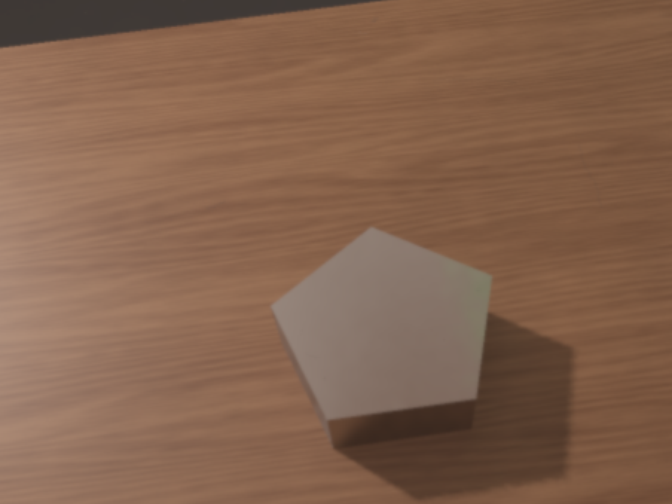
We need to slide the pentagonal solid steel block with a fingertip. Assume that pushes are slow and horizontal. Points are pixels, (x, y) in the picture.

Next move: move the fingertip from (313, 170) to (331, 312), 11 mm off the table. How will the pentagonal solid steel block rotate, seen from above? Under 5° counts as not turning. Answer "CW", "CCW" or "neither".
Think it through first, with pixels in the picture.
In the picture, it goes mostly down.
The center of mass is at (388, 339).
The push's line passes left of the center of mass.
Pushing down, left of the center of mass, turns it counterclockwise.
Answer: CCW
